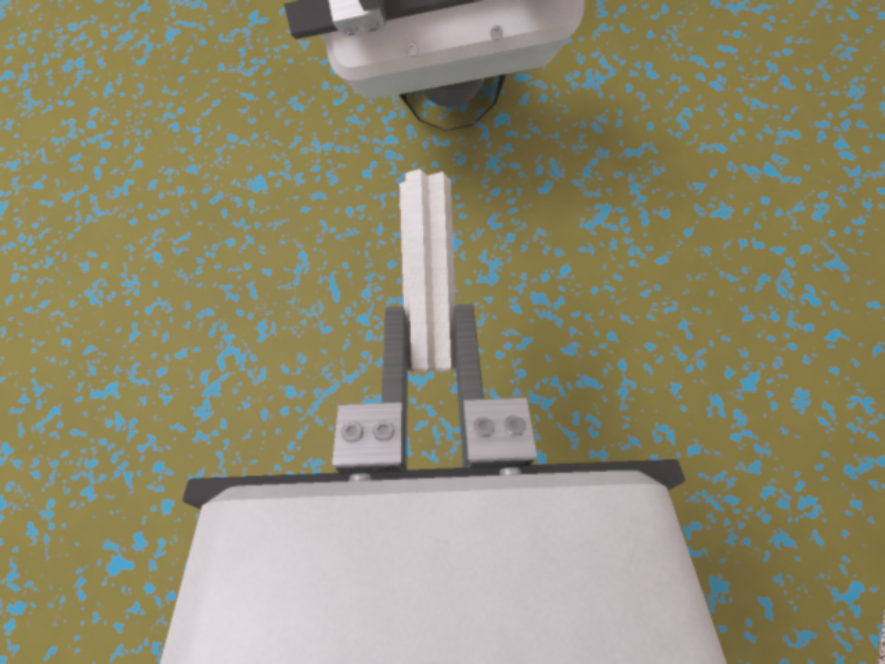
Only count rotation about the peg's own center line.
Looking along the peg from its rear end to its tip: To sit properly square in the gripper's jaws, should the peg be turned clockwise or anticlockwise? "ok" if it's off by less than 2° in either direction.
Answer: clockwise
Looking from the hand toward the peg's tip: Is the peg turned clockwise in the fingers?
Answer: no
